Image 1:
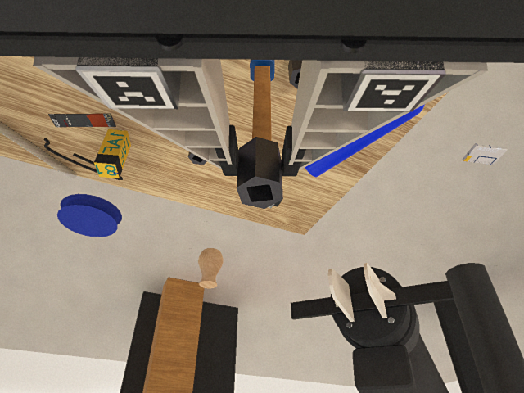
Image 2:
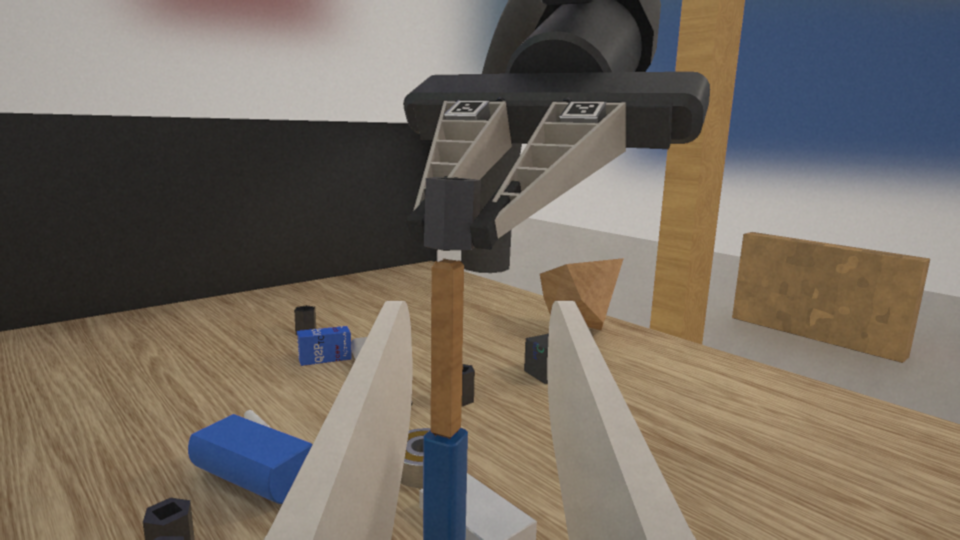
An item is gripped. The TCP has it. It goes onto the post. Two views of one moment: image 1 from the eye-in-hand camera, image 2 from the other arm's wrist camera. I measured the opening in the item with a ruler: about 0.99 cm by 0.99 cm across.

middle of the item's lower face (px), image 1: [260, 153]
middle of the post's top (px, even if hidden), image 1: [261, 152]
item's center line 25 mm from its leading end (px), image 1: [260, 192]
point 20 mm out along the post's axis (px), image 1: [261, 182]
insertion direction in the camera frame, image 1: [0.00, -0.78, 0.63]
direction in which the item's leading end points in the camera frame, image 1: [0.00, -0.75, 0.66]
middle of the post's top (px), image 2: [448, 261]
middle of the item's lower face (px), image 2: [451, 246]
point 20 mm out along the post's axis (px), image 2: [448, 207]
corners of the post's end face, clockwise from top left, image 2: [433, 261], [443, 257], [461, 260], [452, 264]
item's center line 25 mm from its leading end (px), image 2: [453, 179]
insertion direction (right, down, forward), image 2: [-0.03, 0.97, 0.24]
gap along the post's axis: 5 mm
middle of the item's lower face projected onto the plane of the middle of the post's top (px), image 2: [451, 258]
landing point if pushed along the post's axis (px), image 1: [260, 146]
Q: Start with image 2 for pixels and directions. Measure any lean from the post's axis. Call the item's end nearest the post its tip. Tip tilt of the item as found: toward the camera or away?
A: As found, the tip is tilted 2° toward the camera.
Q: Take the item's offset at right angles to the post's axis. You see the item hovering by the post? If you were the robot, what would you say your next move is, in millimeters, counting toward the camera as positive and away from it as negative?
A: +4 mm
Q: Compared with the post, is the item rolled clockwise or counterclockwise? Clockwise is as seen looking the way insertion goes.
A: counterclockwise
